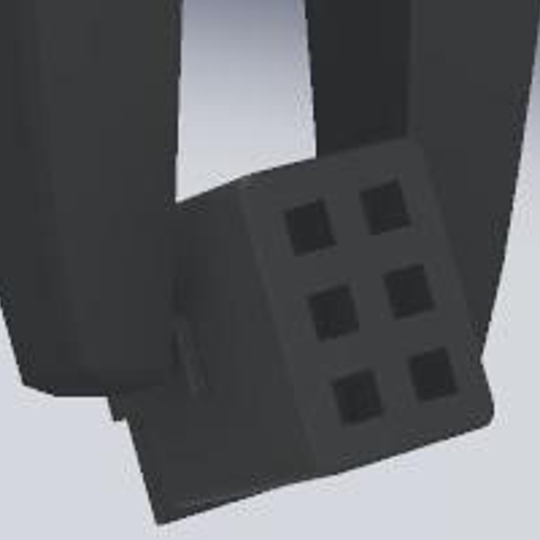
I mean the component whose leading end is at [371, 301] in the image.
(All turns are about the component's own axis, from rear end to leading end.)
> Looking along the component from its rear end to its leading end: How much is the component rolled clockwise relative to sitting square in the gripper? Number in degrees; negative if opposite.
+16.0
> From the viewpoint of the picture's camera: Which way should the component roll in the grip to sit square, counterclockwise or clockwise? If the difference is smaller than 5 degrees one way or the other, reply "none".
Clockwise
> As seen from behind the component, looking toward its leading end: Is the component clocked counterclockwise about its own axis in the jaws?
No
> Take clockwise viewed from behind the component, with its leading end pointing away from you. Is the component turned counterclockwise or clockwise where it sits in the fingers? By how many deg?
Clockwise, 16.0 degrees
